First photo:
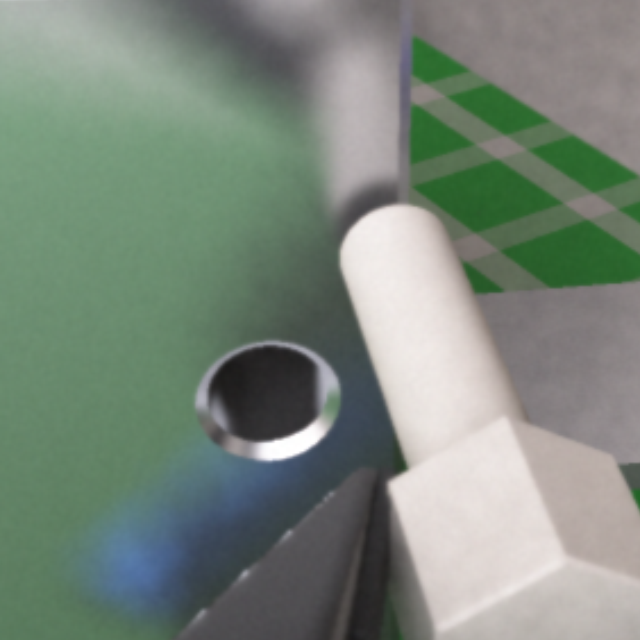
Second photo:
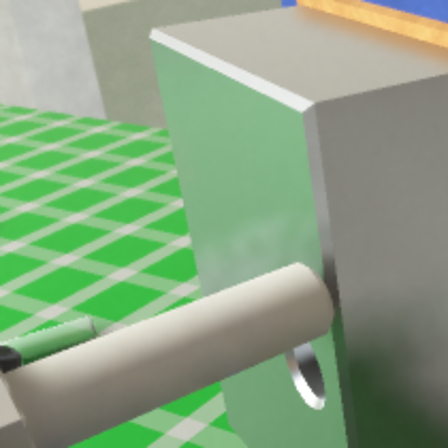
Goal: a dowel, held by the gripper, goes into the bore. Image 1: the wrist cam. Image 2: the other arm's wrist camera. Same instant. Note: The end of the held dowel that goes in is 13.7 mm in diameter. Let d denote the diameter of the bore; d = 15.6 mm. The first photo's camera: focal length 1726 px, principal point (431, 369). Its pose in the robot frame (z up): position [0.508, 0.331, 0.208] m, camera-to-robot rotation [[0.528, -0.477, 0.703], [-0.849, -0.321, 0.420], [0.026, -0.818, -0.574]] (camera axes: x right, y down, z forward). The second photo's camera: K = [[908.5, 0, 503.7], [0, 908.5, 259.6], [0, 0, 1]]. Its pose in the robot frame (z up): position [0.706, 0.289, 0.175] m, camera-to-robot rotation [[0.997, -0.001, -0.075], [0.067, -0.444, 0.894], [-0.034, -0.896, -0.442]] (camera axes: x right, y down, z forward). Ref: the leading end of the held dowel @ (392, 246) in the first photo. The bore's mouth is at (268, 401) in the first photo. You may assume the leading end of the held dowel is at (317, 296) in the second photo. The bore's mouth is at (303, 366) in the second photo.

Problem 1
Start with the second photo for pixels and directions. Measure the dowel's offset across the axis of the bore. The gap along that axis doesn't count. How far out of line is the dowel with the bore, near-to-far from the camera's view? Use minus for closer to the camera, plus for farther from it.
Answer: -25.4 mm
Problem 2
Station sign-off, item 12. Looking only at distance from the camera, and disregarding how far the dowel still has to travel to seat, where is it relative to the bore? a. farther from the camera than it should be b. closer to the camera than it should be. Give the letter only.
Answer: b
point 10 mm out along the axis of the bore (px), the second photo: (256, 384)
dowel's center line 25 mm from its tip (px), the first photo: (438, 366)
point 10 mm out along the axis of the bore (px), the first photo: (275, 449)
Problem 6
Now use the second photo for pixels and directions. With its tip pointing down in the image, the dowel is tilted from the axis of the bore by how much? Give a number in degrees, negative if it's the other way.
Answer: -3
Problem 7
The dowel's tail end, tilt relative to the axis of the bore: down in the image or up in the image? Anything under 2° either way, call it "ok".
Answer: down
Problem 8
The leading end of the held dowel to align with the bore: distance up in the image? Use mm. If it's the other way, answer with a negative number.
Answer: -11.5
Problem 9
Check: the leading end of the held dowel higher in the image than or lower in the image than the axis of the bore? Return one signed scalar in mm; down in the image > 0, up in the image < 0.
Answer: -11.5
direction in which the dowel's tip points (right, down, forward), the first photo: [-0.22, -0.58, 0.78]
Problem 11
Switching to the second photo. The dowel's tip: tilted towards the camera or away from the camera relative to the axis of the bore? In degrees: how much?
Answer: 2° away
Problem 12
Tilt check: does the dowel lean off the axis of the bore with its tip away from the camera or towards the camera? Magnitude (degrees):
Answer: 2° away
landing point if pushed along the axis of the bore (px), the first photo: (391, 240)
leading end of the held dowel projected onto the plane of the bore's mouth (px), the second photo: (325, 293)
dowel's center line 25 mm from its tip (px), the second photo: (182, 351)
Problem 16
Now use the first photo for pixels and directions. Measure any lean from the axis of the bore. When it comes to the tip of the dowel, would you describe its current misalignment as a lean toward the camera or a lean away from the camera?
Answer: Toward
